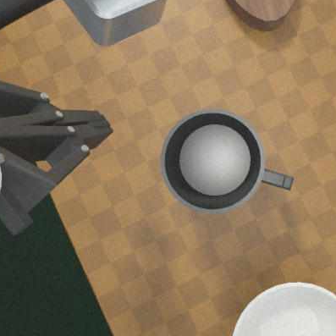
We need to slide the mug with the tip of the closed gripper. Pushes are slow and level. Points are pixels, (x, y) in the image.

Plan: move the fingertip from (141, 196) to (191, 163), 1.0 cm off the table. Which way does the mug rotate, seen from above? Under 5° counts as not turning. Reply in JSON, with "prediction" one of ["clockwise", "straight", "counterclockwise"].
{"prediction": "clockwise"}
